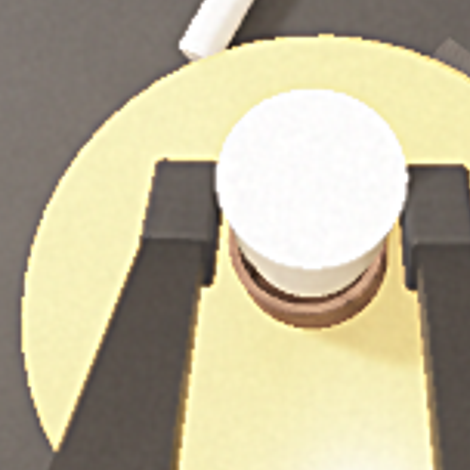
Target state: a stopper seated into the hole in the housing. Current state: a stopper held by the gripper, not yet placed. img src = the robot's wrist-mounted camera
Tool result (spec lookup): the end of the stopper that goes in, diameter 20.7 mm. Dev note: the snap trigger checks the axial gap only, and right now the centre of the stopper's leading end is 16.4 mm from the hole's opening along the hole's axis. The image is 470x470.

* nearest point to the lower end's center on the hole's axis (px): (297, 209)

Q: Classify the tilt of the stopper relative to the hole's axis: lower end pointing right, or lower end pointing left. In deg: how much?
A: left, 5°
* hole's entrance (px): (306, 237)
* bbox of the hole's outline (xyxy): [238, 171, 376, 304]
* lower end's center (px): (310, 236)
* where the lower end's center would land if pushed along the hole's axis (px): (318, 261)
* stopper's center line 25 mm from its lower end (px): (311, 180)

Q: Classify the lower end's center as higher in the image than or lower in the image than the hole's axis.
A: lower

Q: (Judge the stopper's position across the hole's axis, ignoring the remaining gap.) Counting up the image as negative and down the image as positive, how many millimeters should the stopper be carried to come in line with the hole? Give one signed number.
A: -3.9 mm
